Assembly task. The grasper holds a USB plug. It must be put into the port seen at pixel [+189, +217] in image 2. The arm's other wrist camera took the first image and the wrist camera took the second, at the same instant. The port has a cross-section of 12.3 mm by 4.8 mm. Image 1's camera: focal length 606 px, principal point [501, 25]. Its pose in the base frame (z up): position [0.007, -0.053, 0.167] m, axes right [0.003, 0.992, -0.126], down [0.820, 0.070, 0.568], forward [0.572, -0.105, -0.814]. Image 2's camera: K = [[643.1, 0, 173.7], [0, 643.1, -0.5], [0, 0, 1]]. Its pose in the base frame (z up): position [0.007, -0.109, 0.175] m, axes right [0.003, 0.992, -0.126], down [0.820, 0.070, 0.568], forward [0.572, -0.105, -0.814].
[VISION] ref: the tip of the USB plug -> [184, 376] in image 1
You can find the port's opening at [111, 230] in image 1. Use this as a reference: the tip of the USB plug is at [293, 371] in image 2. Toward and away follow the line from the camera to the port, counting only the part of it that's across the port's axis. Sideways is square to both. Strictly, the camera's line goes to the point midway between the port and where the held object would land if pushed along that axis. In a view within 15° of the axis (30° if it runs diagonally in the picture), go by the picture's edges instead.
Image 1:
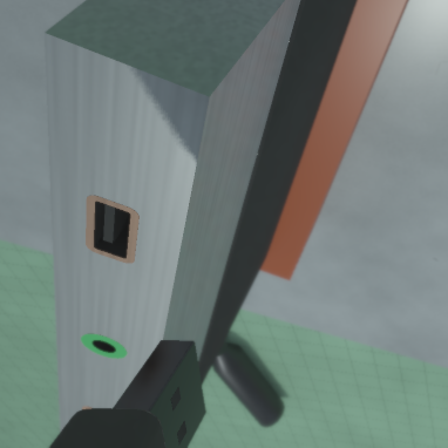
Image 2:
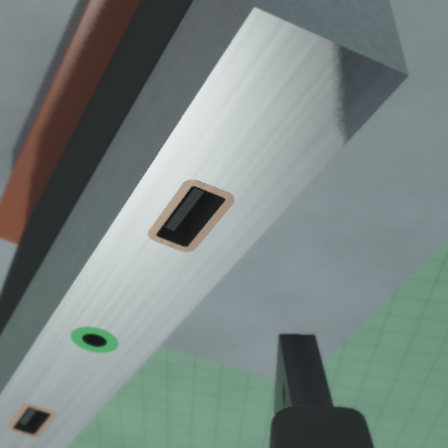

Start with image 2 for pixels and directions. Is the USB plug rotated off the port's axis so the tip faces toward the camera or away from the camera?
Away
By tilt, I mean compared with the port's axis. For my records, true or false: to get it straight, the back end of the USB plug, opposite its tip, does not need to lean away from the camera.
False
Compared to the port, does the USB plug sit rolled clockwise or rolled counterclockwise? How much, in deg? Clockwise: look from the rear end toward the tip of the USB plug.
Counterclockwise, 24°
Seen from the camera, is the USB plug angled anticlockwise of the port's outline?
Yes
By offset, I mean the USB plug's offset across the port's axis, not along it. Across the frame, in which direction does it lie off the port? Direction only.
right
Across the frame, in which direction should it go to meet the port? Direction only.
left
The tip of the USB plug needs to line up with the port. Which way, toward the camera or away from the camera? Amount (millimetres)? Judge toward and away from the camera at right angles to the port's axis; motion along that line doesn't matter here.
Toward, 11.8 mm
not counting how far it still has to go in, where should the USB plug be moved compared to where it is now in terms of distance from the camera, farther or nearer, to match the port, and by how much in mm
nearer, 11.8 mm
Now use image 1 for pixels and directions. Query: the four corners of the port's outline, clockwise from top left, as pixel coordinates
[95, 199], [131, 212], [126, 259], [93, 247]
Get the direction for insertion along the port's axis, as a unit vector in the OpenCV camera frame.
[0.13, -0.57, 0.81]
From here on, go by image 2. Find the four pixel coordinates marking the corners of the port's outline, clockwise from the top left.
[192, 184], [226, 198], [186, 247], [154, 235]
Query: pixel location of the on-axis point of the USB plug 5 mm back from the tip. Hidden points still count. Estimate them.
[301, 408]
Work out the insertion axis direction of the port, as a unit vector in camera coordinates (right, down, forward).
[0.13, -0.57, 0.81]
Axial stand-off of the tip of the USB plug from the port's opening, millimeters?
12.3 mm
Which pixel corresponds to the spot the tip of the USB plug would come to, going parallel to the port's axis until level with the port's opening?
[291, 279]
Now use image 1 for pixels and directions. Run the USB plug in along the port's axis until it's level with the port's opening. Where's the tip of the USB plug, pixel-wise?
[230, 289]
